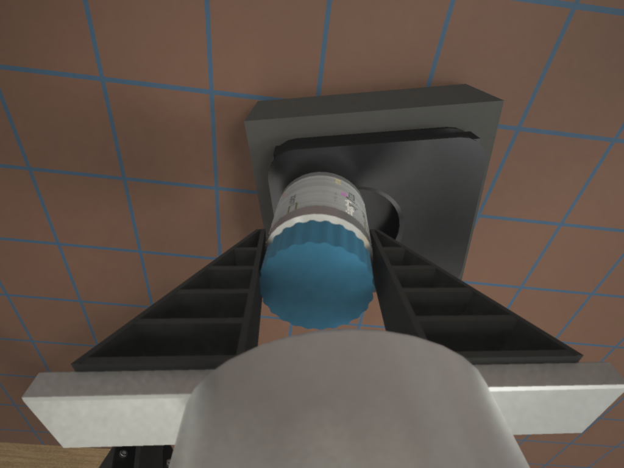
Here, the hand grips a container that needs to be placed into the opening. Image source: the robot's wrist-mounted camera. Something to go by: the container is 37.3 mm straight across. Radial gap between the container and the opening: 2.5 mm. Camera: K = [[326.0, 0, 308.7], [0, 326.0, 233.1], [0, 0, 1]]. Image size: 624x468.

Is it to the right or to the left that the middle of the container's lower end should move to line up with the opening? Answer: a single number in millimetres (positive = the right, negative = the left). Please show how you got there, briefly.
Leading end at (321, 210), opening at (355, 230)
Gap along the axis ≈ 8.6 mm
Pushed straight in, it lands at (320, 201)
Its miss has a component of 30.8 px to the left
Scale that way ≈ 2.15 px/mm
Offset = 30.8 / 2.15 = 14.3 mm
Final answer: 14.3

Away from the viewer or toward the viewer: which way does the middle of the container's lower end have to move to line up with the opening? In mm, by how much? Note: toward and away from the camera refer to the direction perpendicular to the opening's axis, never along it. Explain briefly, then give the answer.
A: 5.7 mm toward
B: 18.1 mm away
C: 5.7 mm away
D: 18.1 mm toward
Leading end at (321, 210), opening at (355, 230)
Gap along the axis ≈ 8.6 mm
Pushed straight in, it lands at (320, 201)
Its miss has a component of 33.3 px toward the viewer
Scale that way ≈ 1.84 px/mm
Offset = 33.3 / 1.84 = 18.1 mm
Final answer: B

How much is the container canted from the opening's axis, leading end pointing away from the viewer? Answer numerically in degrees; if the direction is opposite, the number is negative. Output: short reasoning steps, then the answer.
Leading end at (321, 210)
50 mm back along its center line: (315, 289)
If it were straight, that would be at (324, 291)
The difference has a component of 2.5 px toward the viewer
At about 2.44 px/mm, that's 2.5 / 2.44 = 1.0 mm
Its back end leans asin(1.0 / 50) = 1° that way, so its leading end points away from the viewer
Final answer: 1

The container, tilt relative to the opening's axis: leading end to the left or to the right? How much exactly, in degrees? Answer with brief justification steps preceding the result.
Leading end at (321, 210)
50 mm back along its center line: (315, 289)
If it were straight, that would be at (324, 291)
The difference has a component of 8.1 px to the left
At about 3.27 px/mm, that's 8.1 / 3.27 = 2.5 mm
Its back end leans asin(2.5 / 50) = 3° that way, so its leading end points to the right
Final answer: 3° right

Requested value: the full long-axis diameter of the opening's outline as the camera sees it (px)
89

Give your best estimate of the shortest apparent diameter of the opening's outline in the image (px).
73

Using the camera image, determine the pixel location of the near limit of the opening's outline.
(351, 191)

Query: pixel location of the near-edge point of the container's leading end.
(315, 175)

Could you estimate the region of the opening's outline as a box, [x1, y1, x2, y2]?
[311, 190, 400, 264]

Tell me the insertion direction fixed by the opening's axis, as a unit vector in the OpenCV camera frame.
[0.01, -0.55, 0.83]

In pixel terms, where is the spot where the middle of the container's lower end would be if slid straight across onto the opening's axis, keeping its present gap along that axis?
(357, 240)
